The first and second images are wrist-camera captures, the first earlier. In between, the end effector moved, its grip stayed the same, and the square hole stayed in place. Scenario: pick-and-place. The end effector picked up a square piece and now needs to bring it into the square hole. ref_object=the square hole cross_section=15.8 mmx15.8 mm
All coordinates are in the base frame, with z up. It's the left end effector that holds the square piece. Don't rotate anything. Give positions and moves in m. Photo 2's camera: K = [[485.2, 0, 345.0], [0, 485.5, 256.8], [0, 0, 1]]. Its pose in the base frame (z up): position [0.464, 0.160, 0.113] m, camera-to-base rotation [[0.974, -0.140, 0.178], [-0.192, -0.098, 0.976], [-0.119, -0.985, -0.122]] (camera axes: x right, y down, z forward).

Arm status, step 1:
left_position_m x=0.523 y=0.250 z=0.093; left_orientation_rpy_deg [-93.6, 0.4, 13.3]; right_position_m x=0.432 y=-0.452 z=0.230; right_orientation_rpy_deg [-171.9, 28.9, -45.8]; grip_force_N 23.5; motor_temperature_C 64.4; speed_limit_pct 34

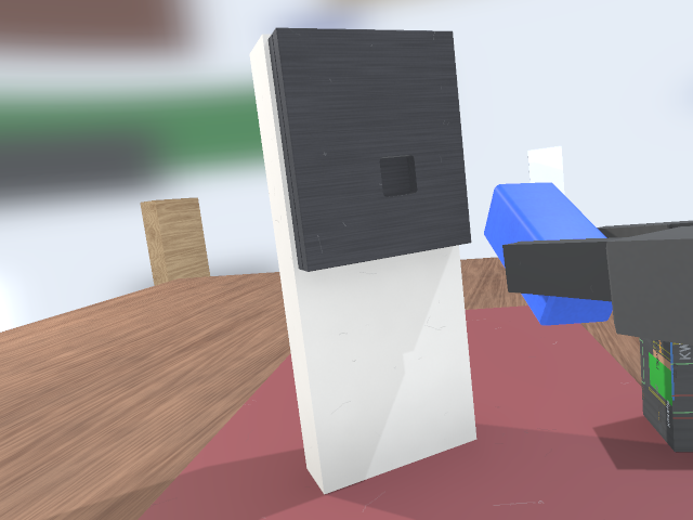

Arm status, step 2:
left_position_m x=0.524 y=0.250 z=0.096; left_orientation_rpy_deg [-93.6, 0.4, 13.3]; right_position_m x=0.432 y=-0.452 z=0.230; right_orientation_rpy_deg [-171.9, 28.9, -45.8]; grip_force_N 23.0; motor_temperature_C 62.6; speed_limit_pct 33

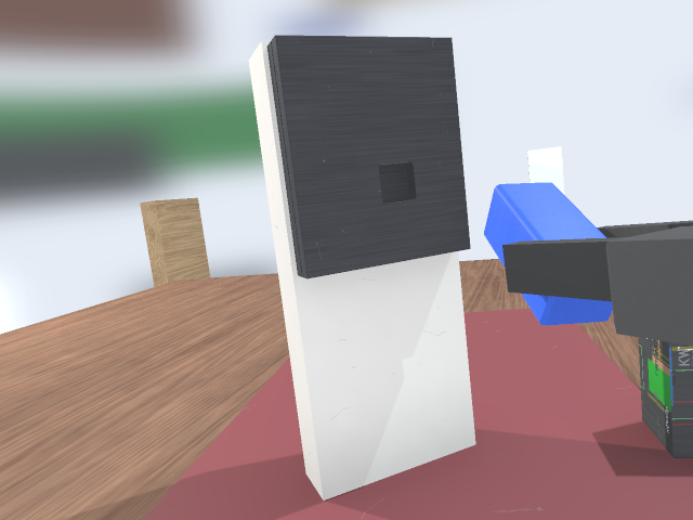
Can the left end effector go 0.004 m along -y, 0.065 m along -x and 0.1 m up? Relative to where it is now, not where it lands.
x=-0.065 y=-0.004 z=0.100
